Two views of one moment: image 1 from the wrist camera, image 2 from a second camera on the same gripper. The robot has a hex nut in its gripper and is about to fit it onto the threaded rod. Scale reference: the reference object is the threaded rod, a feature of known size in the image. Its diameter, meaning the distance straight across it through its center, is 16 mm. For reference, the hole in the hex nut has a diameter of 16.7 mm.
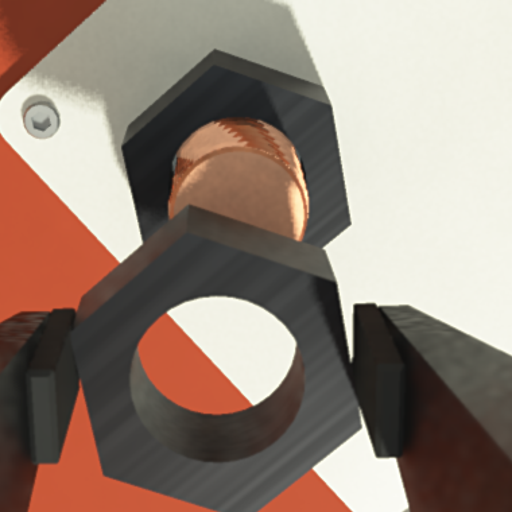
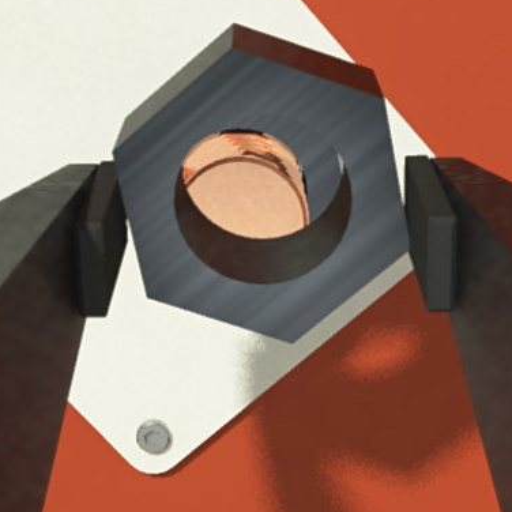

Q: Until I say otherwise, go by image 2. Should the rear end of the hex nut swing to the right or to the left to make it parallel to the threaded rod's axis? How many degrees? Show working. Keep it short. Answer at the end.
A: Leading end at (262, 161)
10 mm back along its center line: (262, 189)
If it were straight, that would be at (264, 184)
The difference has a component of 1.1 px to the left
At about 10.41 px/mm, that's 1.1 / 10.41 = 0.1 mm
Its rear end leans asin(0.1 / 10) = 1° that way, so its leading end points to the right
So: 1 degree right

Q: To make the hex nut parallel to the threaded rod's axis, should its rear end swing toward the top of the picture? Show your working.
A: Leading end at (262, 161)
10 mm back along its center line: (262, 189)
If it were straight, that would be at (264, 184)
The difference has a component of 5.6 px toward the bottom of the picture
At about 10.12 px/mm, that's 5.6 / 10.12 = 0.6 mm
Its rear end leans asin(0.6 / 10) = 3° that way, so its leading end points toward the top of the picture
So: Yes

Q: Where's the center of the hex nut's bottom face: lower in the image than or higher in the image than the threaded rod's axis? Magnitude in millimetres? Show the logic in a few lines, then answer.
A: Leading end at (262, 161), threaded rod at (240, 223)
Gap along the axis ≈ 12.5 mm
Pushed straight on, it lands at (260, 137)
Its miss has a component of 86.4 px toward the top of the picture
Scale that way ≈ 8.6 px/mm
Offset = 86.4 / 8.6 = 10.0 mm
So: 10.0 mm higher

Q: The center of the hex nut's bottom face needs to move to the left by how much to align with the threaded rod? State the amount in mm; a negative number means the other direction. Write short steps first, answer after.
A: Leading end at (262, 161), threaded rod at (240, 223)
Gap along the axis ≈ 12.5 mm
Pushed straight on, it lands at (260, 137)
Its miss has a component of 20.9 px to the right
Scale that way ≈ 8.83 px/mm
Offset = 20.9 / 8.83 = 2.4 mm
So: +2.4
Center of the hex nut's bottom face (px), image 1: (216, 339)
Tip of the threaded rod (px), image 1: (238, 215)
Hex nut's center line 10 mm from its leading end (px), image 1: (217, 369)
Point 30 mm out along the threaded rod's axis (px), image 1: (242, 302)
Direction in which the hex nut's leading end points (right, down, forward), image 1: [0.00, -0.30, 0.95]
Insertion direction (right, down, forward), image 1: [0.01, -0.36, 0.93]
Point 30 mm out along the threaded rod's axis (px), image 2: (239, 309)
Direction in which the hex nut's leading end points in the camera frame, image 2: [0.00, -0.30, 0.95]
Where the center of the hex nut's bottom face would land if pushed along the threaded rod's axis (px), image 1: (217, 301)
